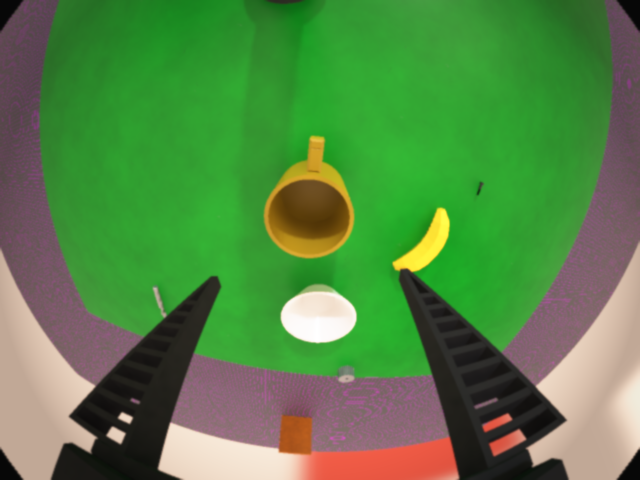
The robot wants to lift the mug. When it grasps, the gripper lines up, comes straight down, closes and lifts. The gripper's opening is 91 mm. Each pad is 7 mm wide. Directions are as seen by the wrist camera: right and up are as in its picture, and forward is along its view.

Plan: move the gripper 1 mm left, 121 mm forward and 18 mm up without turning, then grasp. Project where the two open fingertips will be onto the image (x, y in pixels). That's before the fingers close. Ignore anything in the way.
[267, 243] and [358, 239]

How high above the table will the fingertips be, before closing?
55 mm

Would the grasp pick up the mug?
No

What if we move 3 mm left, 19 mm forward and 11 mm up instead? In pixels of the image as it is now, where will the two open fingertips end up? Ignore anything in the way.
[227, 258] and [384, 251]

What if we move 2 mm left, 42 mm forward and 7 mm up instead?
[242, 261] and [376, 255]

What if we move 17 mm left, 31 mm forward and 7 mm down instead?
[215, 283] and [355, 279]

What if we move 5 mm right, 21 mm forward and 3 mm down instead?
[241, 281] and [395, 274]
